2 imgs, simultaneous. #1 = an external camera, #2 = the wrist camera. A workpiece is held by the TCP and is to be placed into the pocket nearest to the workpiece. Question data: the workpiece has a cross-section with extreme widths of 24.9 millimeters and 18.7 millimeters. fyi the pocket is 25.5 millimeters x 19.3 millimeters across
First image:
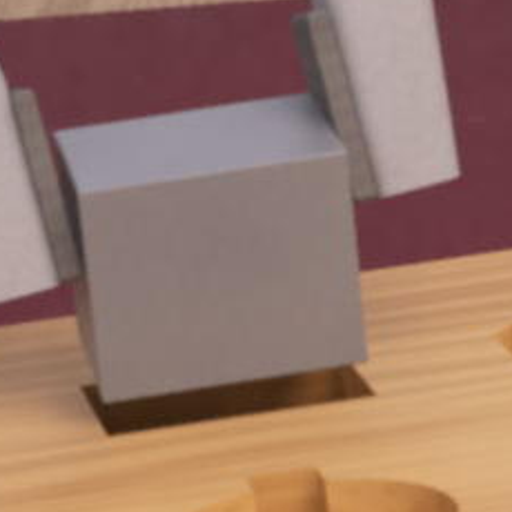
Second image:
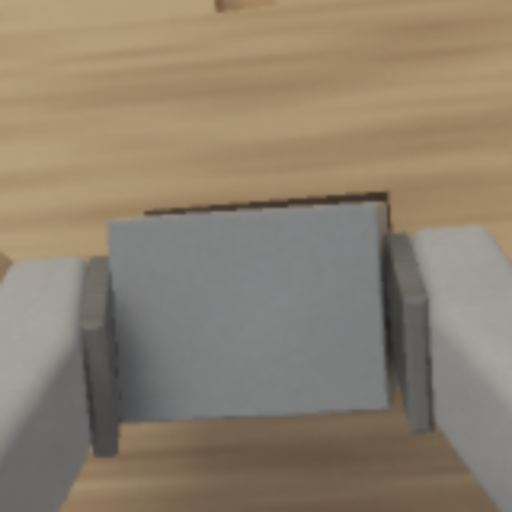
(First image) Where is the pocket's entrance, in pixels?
(225, 390)
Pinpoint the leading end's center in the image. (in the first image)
(220, 349)
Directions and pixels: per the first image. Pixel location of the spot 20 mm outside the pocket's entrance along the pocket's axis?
(201, 186)
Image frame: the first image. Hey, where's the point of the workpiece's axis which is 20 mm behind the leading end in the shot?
(197, 150)
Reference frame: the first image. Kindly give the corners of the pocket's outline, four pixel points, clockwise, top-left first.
(79, 386), (337, 346), (377, 395), (107, 436)
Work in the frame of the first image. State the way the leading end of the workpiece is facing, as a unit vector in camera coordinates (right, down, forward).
[0.12, 0.92, 0.36]
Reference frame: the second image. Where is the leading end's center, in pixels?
(269, 300)
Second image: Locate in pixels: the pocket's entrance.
(273, 293)
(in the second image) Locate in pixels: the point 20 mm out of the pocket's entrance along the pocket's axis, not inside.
(252, 330)
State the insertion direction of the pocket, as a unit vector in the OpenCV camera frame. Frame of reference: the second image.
[0.12, -0.11, 0.99]
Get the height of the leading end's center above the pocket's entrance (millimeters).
4 mm
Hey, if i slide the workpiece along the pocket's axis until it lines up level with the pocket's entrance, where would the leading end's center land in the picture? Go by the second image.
(273, 293)
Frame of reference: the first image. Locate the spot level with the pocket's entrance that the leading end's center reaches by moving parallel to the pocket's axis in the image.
(225, 390)
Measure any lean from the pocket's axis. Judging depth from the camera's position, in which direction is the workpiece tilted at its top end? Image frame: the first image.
Toward the camera's position
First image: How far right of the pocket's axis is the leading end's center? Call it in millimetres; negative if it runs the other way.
0
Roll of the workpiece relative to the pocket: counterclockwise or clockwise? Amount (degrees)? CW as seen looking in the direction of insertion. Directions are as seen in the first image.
Clockwise, 1.1°
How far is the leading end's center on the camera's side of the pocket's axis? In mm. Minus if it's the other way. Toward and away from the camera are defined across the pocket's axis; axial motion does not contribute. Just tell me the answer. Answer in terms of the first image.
0
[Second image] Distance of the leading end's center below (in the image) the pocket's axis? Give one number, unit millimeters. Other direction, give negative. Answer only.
0
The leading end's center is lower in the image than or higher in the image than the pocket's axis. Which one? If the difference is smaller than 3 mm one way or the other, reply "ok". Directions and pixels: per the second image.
ok
